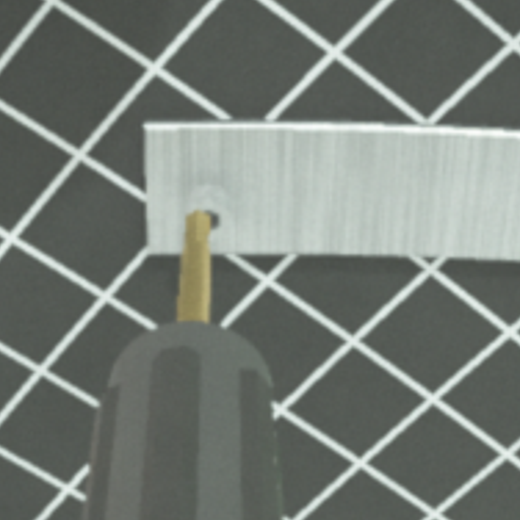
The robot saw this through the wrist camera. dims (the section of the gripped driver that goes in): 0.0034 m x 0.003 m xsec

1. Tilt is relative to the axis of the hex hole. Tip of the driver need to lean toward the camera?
Yes
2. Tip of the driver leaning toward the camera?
No
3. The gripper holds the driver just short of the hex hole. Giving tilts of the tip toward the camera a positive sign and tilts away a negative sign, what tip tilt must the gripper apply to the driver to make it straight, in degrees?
+5°
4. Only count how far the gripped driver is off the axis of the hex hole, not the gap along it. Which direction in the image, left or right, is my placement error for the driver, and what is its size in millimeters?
Left, 1.4 mm
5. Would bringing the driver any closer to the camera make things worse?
Yes
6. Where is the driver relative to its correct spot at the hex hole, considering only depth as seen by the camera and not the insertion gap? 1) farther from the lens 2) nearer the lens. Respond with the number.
2
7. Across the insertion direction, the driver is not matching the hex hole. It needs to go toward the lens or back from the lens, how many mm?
Back from the lens, 7.4 mm.
